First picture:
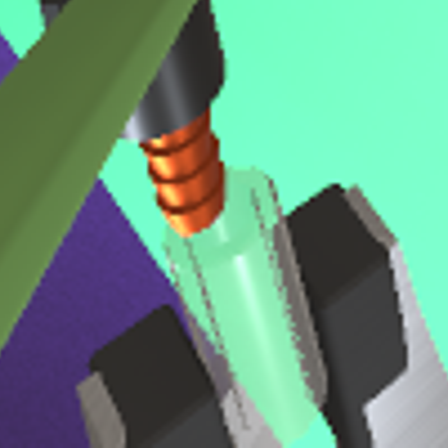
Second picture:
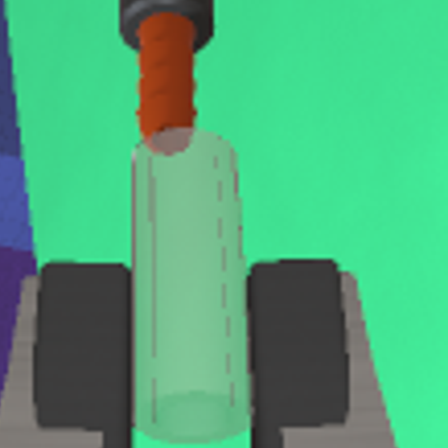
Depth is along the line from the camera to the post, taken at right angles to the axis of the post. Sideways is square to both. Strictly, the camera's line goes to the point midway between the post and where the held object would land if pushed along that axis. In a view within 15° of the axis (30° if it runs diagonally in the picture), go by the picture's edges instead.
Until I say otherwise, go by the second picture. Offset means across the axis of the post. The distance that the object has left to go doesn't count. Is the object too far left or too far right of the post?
right
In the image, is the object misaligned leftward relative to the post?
No
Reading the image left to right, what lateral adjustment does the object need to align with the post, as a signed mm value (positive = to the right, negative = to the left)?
-1 mm
